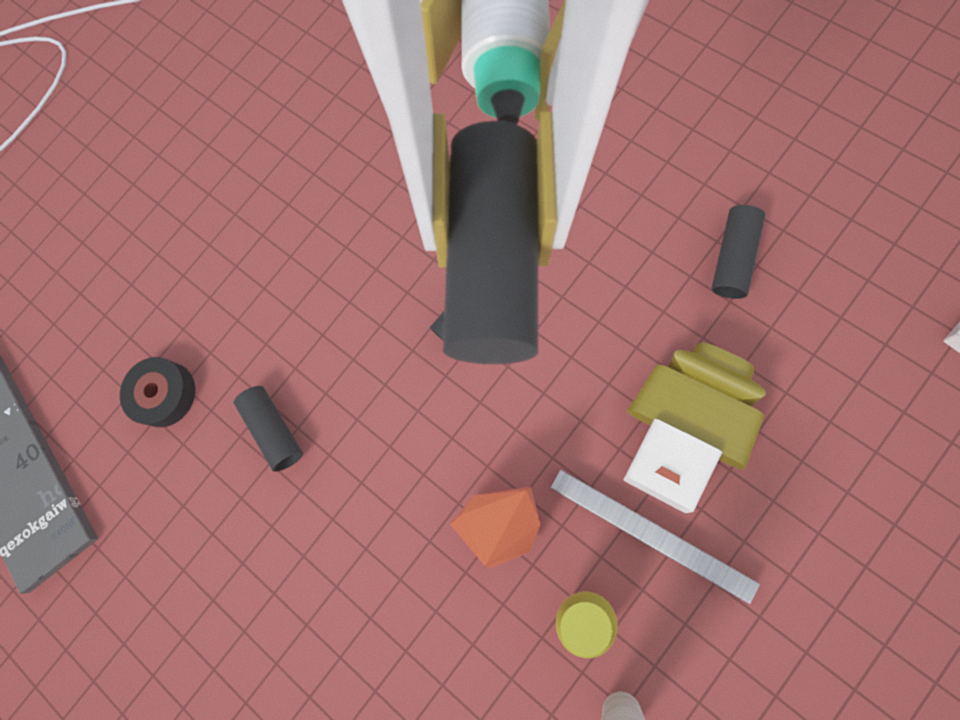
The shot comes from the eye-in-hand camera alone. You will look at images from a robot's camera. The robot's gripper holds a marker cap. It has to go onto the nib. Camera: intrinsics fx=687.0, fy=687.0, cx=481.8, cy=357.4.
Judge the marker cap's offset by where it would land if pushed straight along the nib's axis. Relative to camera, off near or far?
Near
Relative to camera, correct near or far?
Far
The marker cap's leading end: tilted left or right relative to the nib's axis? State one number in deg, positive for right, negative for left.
2
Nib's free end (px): (508, 121)
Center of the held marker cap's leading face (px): (494, 146)
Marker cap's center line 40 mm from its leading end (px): (490, 335)
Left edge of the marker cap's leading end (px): (450, 146)
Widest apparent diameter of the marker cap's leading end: 87 px
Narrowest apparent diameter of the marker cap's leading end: 49 px
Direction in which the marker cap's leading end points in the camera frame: [0.02, -0.96, 0.27]
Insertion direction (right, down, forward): [-0.01, -0.96, 0.28]
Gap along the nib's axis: 8.5 mm
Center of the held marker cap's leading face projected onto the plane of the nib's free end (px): (493, 110)
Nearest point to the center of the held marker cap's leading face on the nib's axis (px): (509, 156)
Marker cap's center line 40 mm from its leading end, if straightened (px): (498, 334)
